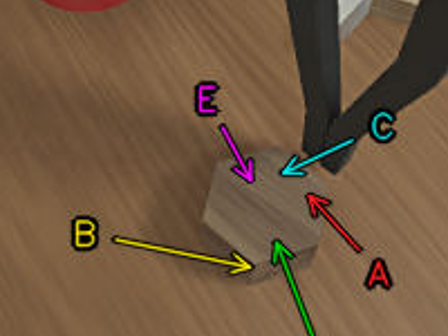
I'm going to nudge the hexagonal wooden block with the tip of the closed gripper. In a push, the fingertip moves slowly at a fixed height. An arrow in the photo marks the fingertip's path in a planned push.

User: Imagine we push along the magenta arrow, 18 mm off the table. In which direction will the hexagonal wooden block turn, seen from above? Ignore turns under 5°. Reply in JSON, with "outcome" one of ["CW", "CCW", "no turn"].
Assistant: {"outcome": "no turn"}
